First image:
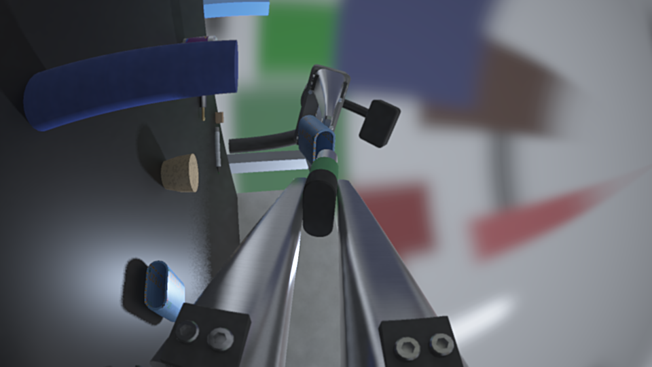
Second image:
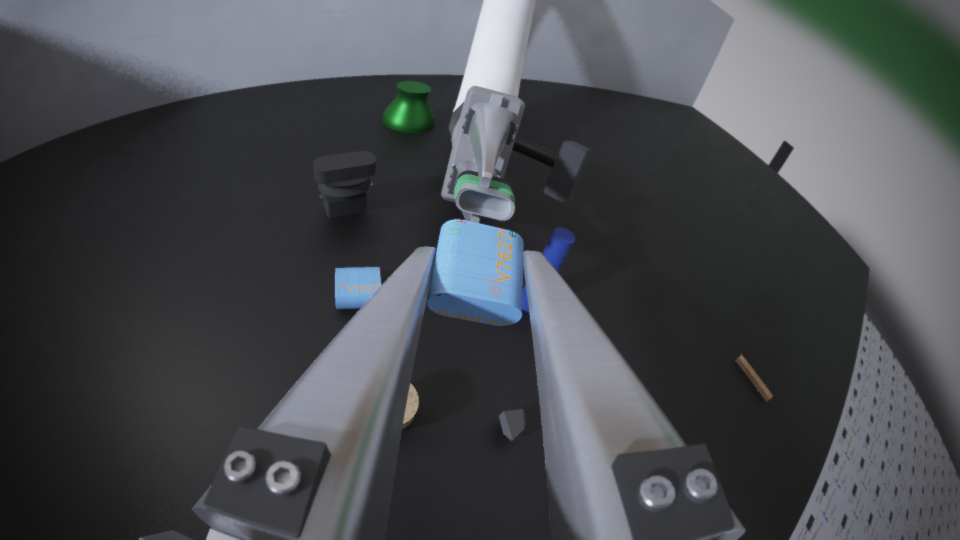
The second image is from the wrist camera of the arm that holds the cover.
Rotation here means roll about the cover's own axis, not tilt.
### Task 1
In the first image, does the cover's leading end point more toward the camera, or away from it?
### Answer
toward
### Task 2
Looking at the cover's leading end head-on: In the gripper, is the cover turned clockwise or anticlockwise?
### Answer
anticlockwise
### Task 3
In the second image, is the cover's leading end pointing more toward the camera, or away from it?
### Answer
away
